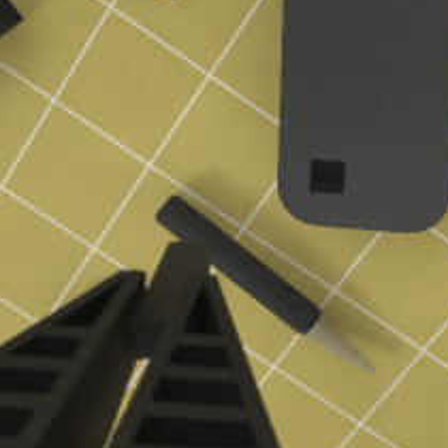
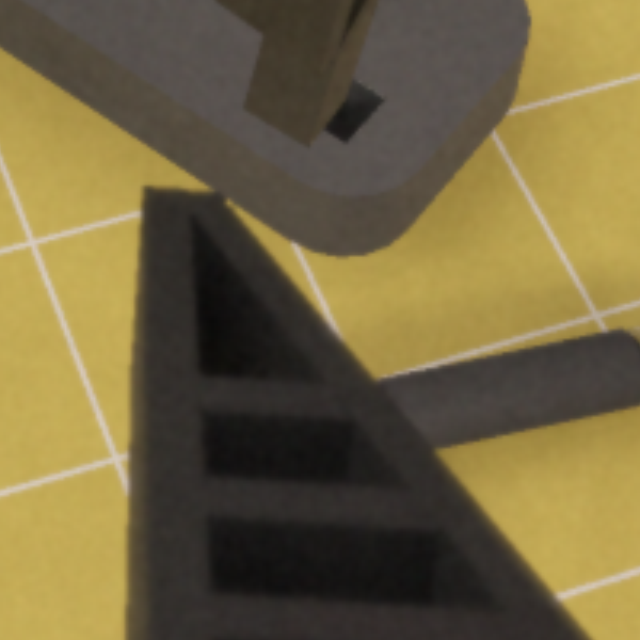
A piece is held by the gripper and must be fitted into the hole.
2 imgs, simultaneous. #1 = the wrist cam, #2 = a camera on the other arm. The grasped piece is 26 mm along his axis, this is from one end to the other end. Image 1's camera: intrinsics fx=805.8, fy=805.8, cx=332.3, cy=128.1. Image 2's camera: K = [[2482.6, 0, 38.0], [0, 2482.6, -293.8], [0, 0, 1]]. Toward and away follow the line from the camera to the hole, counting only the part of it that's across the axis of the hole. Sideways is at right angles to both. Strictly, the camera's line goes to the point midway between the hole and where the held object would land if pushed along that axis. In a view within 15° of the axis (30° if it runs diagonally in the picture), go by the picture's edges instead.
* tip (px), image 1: (190, 257)
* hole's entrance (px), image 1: (327, 177)
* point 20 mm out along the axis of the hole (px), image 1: (318, 210)
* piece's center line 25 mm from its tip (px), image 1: (158, 336)
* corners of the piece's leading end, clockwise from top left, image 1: (169, 241), (206, 240), (210, 273), (173, 274)
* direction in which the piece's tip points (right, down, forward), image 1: [0.04, -0.36, 0.93]
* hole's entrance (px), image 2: (336, 102)
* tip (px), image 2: (294, 103)
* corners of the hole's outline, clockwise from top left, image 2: (327, 62), (385, 98), (345, 142), (287, 105)
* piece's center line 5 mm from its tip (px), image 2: (304, 71)
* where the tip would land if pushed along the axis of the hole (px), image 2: (270, 281)
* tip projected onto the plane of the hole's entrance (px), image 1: (223, 201)
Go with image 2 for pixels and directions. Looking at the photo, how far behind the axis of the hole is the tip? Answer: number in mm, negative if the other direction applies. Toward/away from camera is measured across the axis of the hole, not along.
-24
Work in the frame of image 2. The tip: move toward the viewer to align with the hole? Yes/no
no
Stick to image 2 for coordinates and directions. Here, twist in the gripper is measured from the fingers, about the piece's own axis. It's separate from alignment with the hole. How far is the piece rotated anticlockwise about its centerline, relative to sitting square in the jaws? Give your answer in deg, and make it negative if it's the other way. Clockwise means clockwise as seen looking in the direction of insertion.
6
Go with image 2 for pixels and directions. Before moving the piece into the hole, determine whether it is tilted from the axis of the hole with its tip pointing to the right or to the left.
left
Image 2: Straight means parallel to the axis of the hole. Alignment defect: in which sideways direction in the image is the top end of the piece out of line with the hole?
Right
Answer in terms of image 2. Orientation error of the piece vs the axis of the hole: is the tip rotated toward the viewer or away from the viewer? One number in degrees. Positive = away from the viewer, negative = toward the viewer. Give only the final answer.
0
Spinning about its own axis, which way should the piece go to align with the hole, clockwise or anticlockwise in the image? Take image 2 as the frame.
It should go clockwise.
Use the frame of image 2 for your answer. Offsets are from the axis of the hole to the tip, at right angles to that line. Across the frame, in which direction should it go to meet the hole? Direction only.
right
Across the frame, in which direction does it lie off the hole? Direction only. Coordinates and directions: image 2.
left
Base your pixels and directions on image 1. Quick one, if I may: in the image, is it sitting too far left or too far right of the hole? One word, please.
left
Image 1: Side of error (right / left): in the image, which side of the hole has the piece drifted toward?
Left
